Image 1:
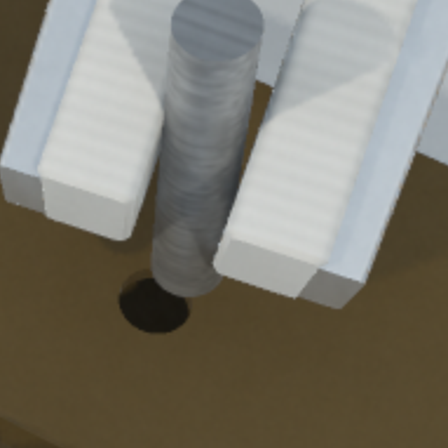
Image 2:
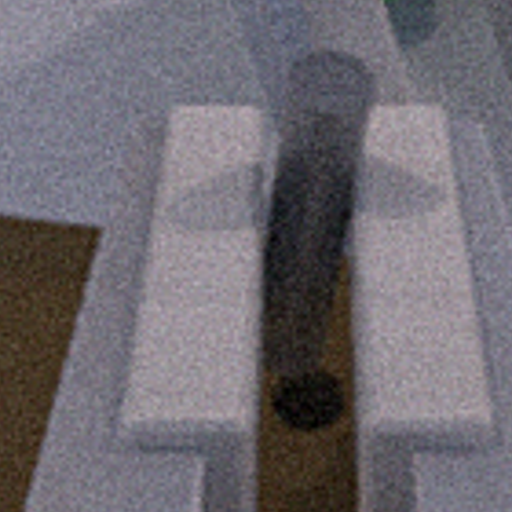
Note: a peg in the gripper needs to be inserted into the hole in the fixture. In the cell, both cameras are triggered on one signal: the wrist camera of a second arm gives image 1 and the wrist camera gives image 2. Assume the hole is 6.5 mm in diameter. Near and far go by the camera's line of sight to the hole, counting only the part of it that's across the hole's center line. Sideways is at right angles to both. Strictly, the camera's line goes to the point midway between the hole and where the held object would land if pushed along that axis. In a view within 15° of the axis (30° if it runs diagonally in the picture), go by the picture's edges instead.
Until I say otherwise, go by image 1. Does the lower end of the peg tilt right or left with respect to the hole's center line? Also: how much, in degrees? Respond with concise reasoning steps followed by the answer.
Lower end at (188, 264)
30 mm back along its center line: (215, 40)
If it were straight, that would be at (260, 53)
The difference has a component of 46.7 px left
At about 14.94 px/mm, that's 46.7 / 14.94 = 3.1 mm
Its top leans asin(3.1 / 30) = 6° that way, so its lower end points right
Final answer: right, 6°
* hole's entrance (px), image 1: (155, 300)
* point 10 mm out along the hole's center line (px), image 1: (172, 245)
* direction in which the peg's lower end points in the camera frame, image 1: [0.11, 0.45, 0.88]
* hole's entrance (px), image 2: (308, 398)
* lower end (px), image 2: (287, 344)
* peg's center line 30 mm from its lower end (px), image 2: (328, 98)
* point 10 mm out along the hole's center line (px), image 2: (308, 330)
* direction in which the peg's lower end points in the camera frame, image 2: [-0.10, 0.72, 0.69]
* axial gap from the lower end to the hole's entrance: 7.9 mm
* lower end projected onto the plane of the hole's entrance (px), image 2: (288, 398)
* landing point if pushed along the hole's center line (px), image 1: (173, 307)
